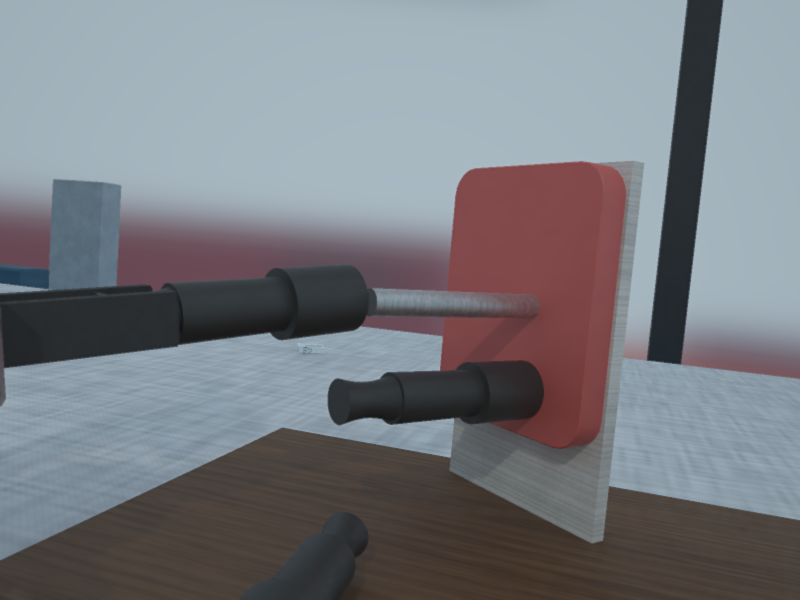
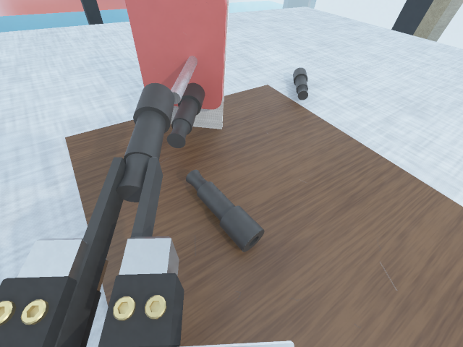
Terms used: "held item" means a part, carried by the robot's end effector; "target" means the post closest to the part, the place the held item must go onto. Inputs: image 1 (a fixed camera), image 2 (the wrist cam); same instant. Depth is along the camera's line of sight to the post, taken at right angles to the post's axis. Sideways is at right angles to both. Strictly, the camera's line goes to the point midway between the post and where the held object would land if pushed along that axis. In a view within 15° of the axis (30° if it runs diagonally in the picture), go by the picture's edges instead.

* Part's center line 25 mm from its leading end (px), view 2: [151, 123]
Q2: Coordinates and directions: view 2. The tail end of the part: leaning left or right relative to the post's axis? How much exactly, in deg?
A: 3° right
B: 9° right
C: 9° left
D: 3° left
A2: B
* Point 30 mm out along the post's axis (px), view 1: [272, 299]
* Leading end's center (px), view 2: [158, 97]
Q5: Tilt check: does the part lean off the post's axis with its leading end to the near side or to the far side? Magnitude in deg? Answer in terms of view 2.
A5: Near side, 1°
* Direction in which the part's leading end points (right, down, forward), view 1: [0.76, -0.08, 0.65]
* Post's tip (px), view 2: [174, 98]
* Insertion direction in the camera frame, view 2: [0.07, -0.72, 0.69]
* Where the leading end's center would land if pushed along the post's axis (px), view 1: [353, 297]
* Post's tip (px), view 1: [369, 302]
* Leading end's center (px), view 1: [348, 297]
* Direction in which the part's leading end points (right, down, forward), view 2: [-0.04, -0.78, 0.62]
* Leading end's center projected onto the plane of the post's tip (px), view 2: [159, 96]
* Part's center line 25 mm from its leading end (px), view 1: [275, 304]
